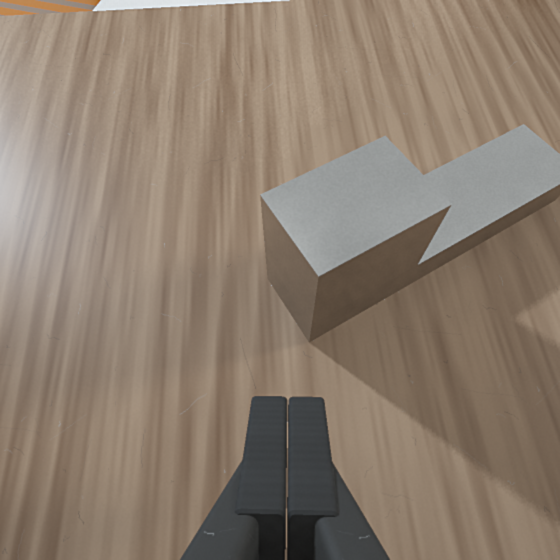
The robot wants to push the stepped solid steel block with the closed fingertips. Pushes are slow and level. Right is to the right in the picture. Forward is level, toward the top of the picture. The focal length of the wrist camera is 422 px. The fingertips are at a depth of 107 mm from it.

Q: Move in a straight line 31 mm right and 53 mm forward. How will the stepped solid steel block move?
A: It slides, and turns clockwise by about 15° (seen from above).
